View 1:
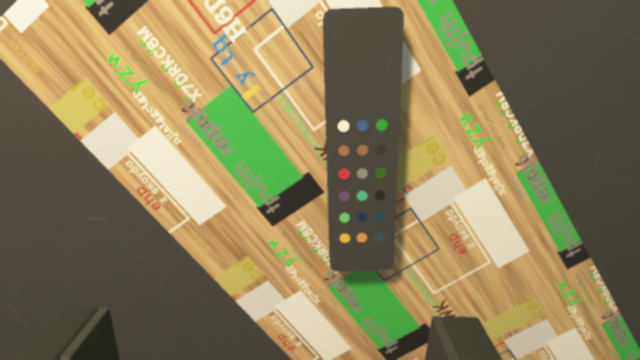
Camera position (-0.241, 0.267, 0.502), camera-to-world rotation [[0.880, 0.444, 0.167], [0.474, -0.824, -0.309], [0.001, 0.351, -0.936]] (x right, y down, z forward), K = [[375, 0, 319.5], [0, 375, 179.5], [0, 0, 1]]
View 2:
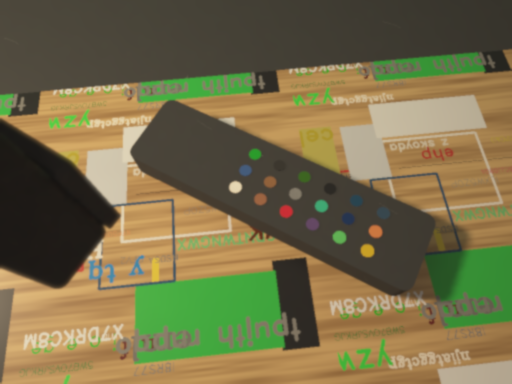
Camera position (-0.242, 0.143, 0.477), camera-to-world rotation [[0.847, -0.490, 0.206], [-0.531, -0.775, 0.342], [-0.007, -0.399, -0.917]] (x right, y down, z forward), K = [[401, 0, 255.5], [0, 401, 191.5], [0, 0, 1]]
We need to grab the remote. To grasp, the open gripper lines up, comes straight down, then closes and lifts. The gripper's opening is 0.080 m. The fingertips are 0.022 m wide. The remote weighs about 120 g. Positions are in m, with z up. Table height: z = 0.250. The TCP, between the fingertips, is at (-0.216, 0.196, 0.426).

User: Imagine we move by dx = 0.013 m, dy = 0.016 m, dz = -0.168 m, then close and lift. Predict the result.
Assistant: A finger hits the remote on the way in.

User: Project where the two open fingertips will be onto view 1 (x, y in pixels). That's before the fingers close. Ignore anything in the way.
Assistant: (270, 142) and (389, 146)

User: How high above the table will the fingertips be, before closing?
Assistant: 0.007 m

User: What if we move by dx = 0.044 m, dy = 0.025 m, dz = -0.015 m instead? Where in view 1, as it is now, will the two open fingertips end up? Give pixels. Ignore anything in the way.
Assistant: (314, 299) and (582, 305)

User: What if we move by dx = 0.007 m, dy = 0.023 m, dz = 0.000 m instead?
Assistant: (175, 287) and (503, 295)

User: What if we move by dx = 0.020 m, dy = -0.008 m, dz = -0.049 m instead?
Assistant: (222, 280) and (423, 285)

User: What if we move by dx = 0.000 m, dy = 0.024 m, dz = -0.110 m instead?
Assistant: (239, 147) and (395, 152)

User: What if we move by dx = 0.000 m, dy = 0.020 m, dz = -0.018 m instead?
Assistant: (171, 243) and (448, 251)
